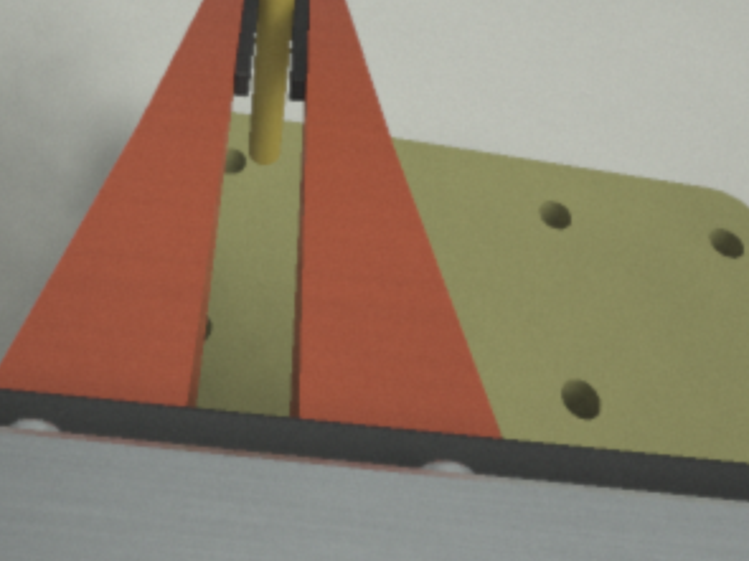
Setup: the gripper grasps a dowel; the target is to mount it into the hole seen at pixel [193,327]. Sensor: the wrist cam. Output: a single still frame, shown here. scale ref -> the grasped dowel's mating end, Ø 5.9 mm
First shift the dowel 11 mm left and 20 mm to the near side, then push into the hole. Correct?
Yes. It's already straight, so go ahead.
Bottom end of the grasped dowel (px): (264, 151)
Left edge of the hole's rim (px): (174, 326)
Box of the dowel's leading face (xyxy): [248, 138, 280, 165]
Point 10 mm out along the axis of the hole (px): (193, 296)
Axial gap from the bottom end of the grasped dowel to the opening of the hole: 24 mm
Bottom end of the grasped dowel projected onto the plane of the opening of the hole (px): (257, 230)
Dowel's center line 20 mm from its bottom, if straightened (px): (270, 75)
